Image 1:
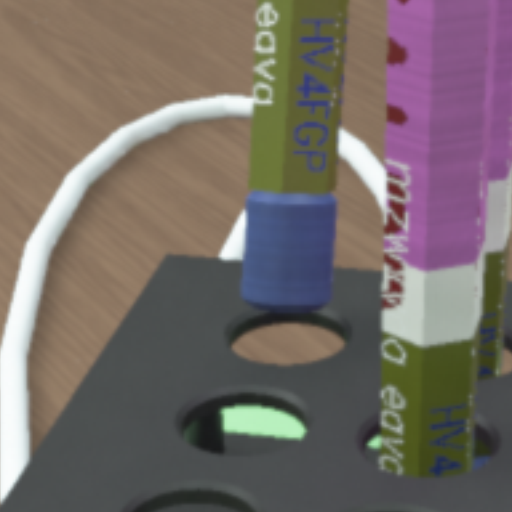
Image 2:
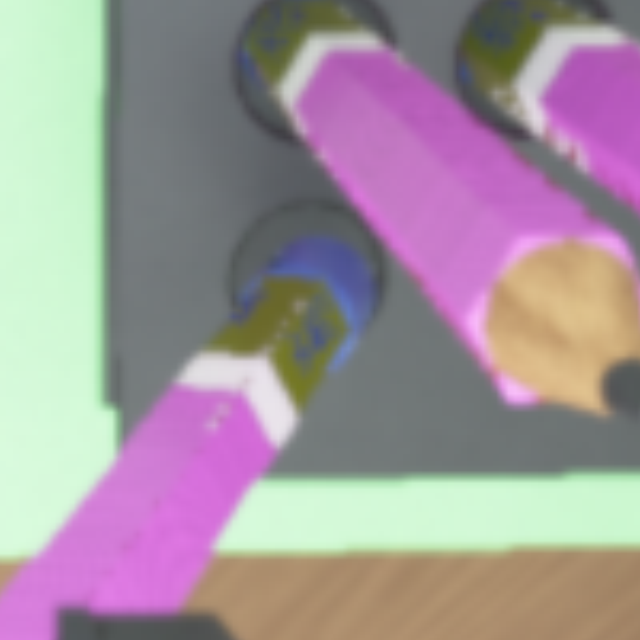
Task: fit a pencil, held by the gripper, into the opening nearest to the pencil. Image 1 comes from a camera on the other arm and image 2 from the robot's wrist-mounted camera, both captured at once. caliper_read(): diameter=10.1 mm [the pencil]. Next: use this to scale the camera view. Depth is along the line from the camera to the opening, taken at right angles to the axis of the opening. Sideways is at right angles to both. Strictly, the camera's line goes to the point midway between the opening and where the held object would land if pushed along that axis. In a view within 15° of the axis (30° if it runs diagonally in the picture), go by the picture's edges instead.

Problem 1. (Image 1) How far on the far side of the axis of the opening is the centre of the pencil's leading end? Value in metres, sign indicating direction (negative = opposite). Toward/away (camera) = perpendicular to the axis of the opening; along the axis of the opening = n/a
-0.001
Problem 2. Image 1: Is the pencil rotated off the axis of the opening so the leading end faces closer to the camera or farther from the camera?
closer
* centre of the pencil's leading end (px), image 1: (285, 306)
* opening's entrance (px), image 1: (287, 332)
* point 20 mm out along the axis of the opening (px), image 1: (285, 167)
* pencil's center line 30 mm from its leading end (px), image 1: (301, 28)
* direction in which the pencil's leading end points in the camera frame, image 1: [-0.02, 0.95, 0.31]
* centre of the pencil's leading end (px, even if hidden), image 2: (319, 289)
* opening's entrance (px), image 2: (307, 279)
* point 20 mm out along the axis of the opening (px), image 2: (342, 337)
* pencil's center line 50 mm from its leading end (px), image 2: (196, 460)
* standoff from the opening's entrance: 0.004 m
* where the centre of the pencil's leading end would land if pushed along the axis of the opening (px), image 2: (313, 280)
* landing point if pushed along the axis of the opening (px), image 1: (286, 335)
